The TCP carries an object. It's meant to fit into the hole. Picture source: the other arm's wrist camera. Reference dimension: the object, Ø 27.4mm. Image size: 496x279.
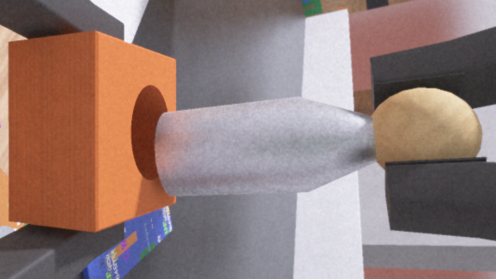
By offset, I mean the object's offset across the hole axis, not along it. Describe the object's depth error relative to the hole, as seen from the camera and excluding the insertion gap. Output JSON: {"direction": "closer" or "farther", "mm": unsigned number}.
{"direction": "farther", "mm": 11}
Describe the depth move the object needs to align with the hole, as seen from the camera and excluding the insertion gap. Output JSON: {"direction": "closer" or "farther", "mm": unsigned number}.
{"direction": "closer", "mm": 11}
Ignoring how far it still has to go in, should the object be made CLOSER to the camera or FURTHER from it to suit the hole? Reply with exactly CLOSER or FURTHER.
CLOSER
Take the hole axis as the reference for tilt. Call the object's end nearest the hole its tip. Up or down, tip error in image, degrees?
Down 5°
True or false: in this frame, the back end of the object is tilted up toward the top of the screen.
True
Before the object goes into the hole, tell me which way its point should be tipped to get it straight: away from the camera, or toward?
Away
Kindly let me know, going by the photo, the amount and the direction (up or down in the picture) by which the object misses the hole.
Down, 7 mm
